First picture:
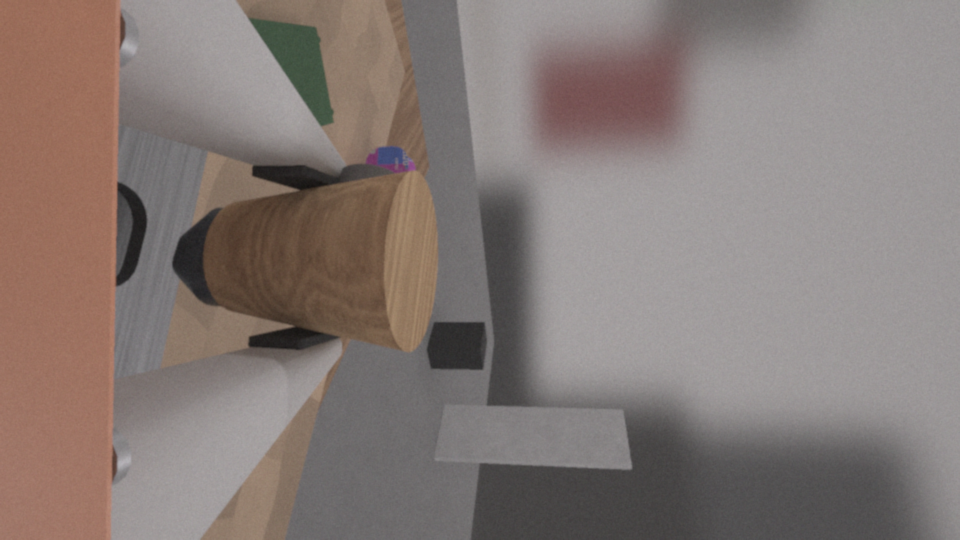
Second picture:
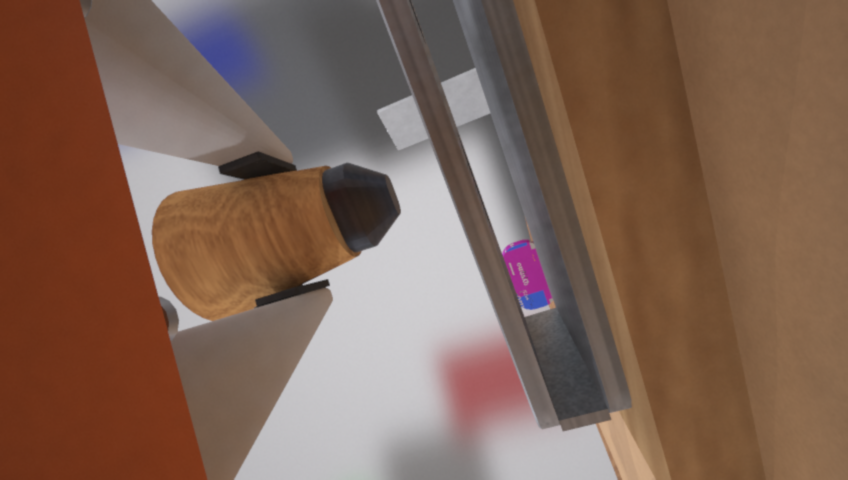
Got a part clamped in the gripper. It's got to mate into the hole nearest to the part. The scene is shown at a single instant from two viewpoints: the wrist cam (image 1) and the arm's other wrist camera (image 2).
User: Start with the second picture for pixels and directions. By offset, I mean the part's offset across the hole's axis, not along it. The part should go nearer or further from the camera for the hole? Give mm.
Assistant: Nearer, 4.2 mm.
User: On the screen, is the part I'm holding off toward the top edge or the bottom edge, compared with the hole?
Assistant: top
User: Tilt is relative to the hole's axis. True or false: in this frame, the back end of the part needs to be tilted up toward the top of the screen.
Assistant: False
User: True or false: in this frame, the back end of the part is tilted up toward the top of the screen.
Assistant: True
